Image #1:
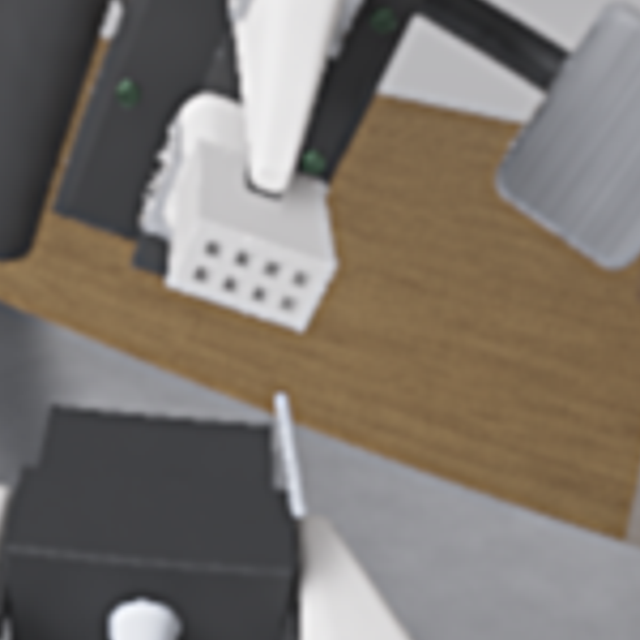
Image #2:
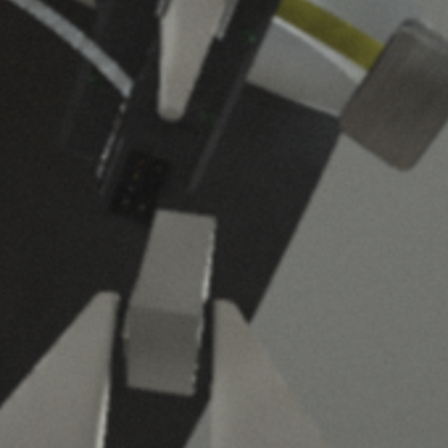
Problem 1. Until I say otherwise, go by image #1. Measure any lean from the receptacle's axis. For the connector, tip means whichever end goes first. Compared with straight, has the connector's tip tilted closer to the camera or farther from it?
Closer to the camera.

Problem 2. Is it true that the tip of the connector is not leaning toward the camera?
No

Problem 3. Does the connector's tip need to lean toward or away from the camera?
It needs to lean away from the camera.

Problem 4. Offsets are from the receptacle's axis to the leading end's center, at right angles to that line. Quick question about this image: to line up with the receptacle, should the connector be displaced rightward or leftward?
It should be displaced leftward.

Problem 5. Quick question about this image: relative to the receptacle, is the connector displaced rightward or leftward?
It's displaced rightward.

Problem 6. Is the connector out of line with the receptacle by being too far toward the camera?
Yes

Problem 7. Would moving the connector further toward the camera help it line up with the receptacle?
No
